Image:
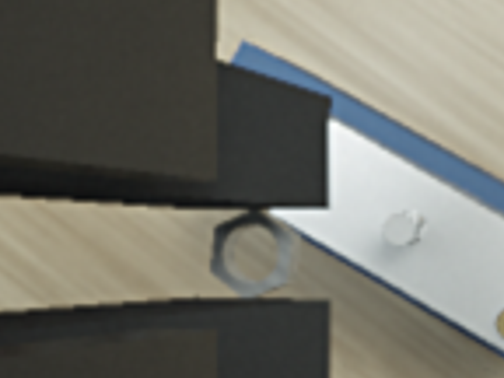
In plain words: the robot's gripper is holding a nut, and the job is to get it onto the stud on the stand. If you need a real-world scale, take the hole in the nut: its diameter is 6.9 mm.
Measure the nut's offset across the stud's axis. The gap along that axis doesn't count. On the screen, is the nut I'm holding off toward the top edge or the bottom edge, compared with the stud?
bottom

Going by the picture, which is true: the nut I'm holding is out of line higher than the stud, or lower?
lower

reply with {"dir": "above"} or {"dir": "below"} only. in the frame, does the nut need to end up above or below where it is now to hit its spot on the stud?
{"dir": "above"}

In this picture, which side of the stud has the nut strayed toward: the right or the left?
It has strayed toward the left.
